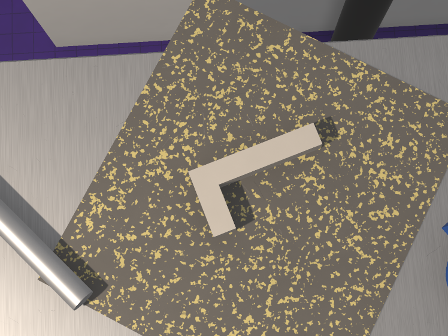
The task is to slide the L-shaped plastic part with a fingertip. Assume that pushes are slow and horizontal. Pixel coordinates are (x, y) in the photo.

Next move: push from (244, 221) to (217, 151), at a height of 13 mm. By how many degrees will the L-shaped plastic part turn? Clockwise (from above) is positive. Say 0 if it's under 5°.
27
